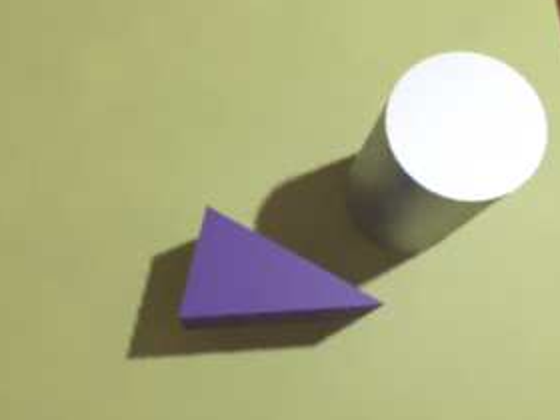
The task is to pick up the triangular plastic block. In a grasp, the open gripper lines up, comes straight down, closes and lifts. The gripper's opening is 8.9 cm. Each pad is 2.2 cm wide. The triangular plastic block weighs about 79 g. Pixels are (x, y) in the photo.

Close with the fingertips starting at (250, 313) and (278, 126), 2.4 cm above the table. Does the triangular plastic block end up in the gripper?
No.
